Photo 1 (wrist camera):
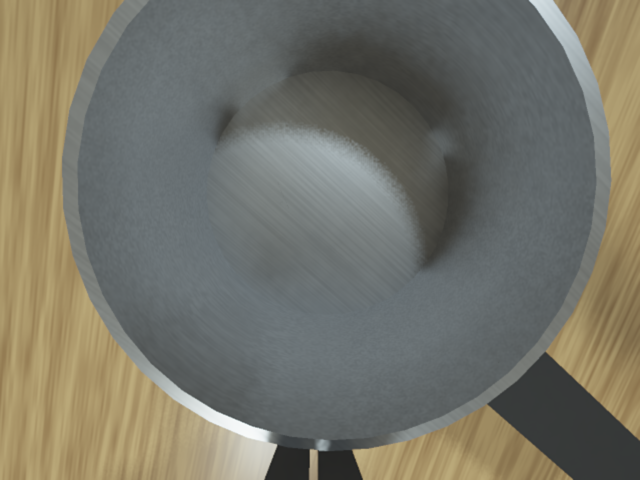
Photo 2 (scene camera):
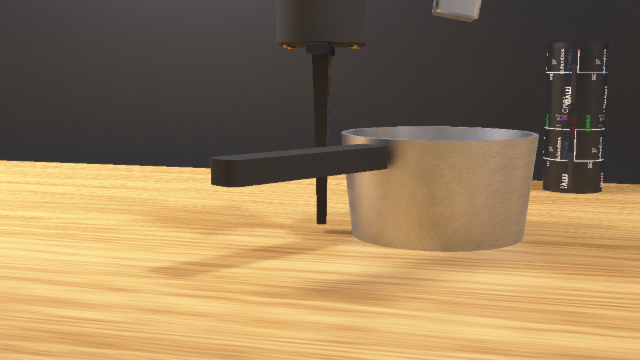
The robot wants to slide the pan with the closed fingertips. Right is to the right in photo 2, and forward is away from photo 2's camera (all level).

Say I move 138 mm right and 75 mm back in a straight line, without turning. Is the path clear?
No.
